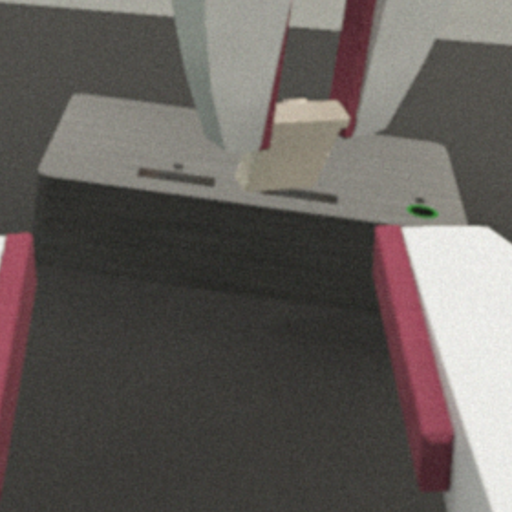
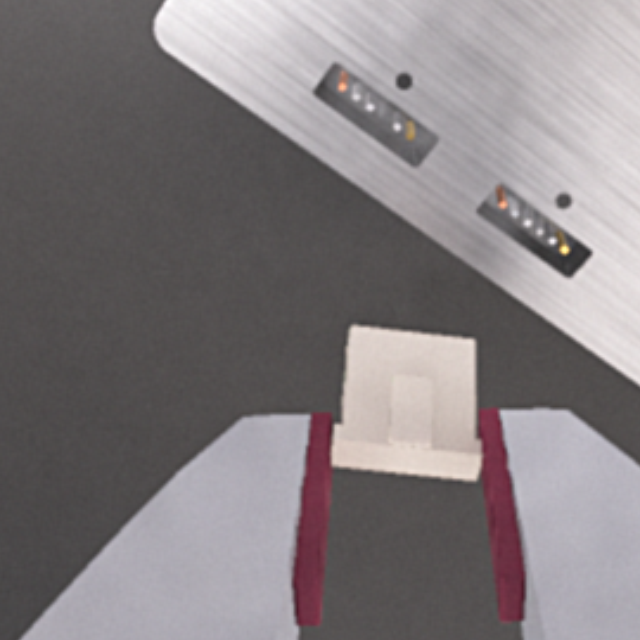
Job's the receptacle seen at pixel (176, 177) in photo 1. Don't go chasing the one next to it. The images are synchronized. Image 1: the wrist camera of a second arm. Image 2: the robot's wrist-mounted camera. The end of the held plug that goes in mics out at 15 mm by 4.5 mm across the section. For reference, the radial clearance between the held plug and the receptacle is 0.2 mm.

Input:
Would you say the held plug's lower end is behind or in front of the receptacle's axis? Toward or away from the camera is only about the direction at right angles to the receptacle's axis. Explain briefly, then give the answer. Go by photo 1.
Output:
Photo 1: leading end at (274, 182), receptacle at (176, 177)
Photo 2: leading end at (411, 343), receptacle at (376, 116)
Let g be the gap along the axis, d the offset away from photo 1's camera, and s the offset to the right in photo 1
s ≈ 18.5 mm
In photo 1 it looks 1.4 mm out along the axis: 0.92 g + 0.38 d - 0.01 s = 1.4
In photo 2 it looks 26.6 mm out along the axis: 0.29 g - 0.79 d + 0.54 s = 26.6
Solving: g = 9.0 mm, d = -17.7 mm
Answer: In front
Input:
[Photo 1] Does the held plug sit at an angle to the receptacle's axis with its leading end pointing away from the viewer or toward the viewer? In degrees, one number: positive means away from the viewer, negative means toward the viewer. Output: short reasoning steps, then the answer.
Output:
If it were straight, the held plug would be seen about 68° from end-on
It's seen about 51° from end-on
Its rear end leans 68 - 51 = 17° toward the viewer, so its leading end points away from the viewer
Answer: 17
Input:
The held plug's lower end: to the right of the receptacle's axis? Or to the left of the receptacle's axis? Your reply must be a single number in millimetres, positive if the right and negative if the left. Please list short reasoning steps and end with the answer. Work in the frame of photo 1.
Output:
Leading end at (274, 182), receptacle at (176, 177)
Gap along the axis ≈ 9.1 mm
Pushed straight in, it lands at (267, 227)
Its miss has a component of 97.5 px to the right
Scale that way ≈ 5.26 px/mm
Offset = 97.5 / 5.26 = 18.5 mm
Answer: 18.5
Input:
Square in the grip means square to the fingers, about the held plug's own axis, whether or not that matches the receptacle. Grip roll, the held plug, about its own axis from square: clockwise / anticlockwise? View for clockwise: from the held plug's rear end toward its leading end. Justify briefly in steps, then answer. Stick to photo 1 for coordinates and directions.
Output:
Across its leading end, its midline runs from (238, 184) to (310, 179)
Square in the fingers, that would run from (241, 188) to (307, 175)
So it's rolled about 8° clockwise
Answer: Clockwise
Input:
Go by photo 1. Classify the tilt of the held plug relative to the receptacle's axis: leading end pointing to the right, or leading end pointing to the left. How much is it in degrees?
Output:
Left, 10°
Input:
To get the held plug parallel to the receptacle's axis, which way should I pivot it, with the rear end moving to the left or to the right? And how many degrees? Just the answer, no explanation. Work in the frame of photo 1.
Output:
Left, 10°
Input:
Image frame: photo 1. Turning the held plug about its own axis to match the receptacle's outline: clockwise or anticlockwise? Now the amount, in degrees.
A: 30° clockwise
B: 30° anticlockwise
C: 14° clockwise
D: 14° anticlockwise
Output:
A
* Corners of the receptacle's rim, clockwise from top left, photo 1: (138, 167), (215, 177), (214, 187), (135, 176)
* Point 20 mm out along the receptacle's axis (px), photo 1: (188, 81)
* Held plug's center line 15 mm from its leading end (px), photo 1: (300, 120)
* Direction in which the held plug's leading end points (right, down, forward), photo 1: [-0.27, 0.74, 0.62]
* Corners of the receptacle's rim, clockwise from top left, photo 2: (335, 59), (441, 138), (416, 169), (310, 93)
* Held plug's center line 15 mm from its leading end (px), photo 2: (406, 444)
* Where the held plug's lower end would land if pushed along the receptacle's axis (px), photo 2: (410, 309)
